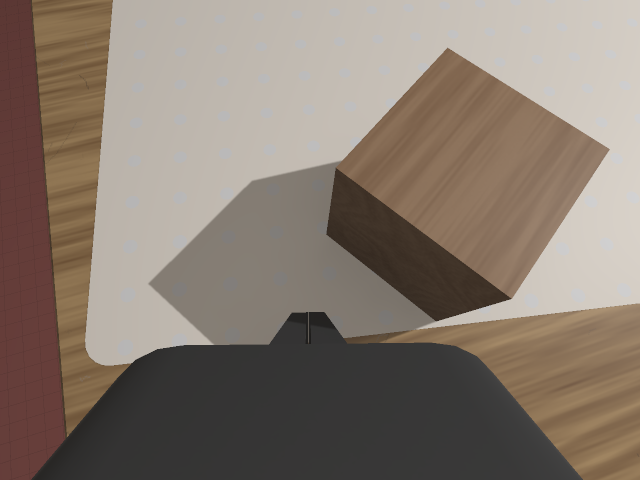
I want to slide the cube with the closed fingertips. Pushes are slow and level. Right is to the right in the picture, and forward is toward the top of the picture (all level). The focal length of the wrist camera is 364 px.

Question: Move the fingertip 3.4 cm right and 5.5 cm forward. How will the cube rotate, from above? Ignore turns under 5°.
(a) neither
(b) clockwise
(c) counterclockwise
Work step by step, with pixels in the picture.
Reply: The push goes from (308, 323) to (384, 200).
In the picture, it goes mostly up.
The center of mass is at (441, 199). Projected to the push's height, it's at (426, 218).
The push's line passes left of the center of mass.
Pushing up, left of the center of mass, turns it clockwise.
Answer: b
